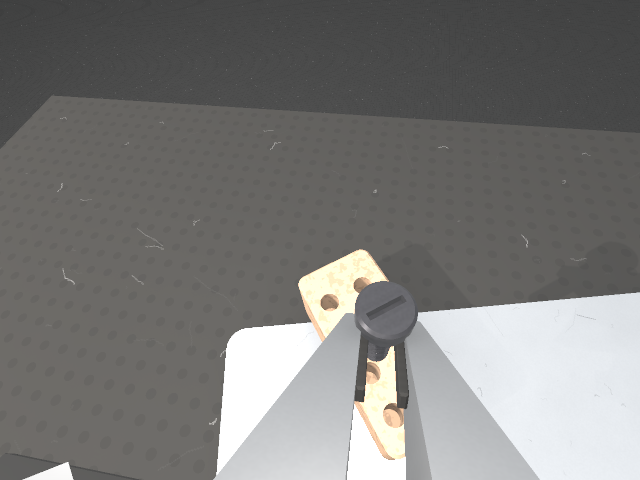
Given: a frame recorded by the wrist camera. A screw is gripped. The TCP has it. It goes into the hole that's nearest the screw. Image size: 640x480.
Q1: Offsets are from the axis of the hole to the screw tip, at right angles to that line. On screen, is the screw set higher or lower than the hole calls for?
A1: lower
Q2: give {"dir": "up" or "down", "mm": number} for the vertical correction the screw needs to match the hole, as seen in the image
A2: {"dir": "up", "mm": 2}
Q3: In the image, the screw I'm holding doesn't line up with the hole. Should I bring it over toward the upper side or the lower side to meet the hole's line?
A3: upper
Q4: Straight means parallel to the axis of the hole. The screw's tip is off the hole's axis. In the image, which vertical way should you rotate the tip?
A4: Up
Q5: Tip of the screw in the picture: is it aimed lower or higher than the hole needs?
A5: lower
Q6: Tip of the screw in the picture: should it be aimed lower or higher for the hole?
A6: higher
